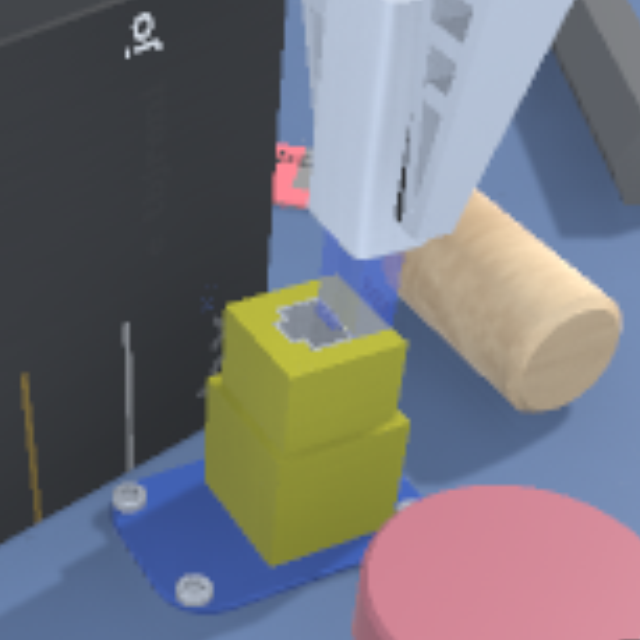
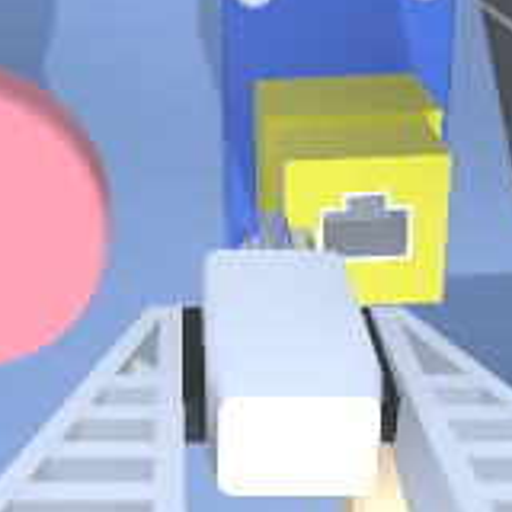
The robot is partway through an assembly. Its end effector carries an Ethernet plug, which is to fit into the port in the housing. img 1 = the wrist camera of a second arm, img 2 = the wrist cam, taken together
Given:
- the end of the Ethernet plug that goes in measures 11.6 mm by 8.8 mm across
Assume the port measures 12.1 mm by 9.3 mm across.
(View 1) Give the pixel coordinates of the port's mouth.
(314, 323)

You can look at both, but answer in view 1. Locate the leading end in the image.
(354, 314)

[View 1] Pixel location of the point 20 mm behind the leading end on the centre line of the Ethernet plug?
(370, 195)

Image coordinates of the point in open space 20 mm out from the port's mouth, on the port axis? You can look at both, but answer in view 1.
(325, 215)

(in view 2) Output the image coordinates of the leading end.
(264, 250)

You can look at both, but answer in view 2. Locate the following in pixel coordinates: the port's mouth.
(365, 233)

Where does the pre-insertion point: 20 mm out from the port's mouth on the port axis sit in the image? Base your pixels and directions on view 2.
(388, 289)

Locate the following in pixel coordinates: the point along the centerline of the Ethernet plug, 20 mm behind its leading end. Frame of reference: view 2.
(275, 312)

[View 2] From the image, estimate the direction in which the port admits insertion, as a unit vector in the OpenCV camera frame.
[0.01, -0.44, 0.90]

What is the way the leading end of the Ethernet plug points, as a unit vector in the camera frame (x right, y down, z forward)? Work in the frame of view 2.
[0.01, -0.44, 0.90]

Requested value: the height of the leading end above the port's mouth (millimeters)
11.9

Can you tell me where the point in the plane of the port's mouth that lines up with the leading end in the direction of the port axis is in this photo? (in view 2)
(259, 219)

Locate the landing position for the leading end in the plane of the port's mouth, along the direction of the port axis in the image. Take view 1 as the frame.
(346, 377)

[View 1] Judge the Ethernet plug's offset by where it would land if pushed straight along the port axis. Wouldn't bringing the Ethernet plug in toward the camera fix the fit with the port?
No

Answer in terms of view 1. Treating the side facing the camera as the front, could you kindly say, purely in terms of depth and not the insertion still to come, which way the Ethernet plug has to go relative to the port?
Toward the back

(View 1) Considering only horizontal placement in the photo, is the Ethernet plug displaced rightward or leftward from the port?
It's displaced rightward.

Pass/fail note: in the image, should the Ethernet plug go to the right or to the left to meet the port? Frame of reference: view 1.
To the left

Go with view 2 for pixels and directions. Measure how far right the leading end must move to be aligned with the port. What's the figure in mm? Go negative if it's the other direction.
14.0
